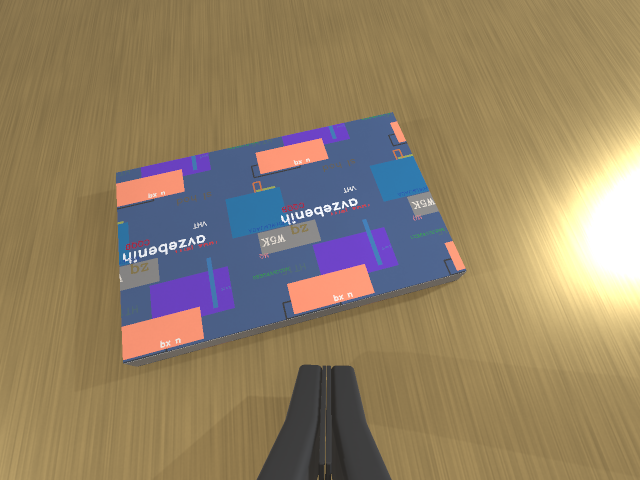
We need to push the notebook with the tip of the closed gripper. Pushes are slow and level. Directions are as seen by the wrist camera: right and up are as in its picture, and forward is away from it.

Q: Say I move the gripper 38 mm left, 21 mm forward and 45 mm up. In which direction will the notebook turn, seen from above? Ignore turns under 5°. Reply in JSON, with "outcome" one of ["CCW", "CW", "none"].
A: {"outcome": "CW"}

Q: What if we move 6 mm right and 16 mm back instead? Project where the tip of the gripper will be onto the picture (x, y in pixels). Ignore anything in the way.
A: (344, 410)

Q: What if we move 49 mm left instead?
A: (193, 390)

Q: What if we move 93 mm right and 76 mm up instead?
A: (576, 185)

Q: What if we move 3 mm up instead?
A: (326, 380)

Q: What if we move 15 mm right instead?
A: (366, 390)

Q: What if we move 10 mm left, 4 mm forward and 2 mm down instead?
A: (299, 390)
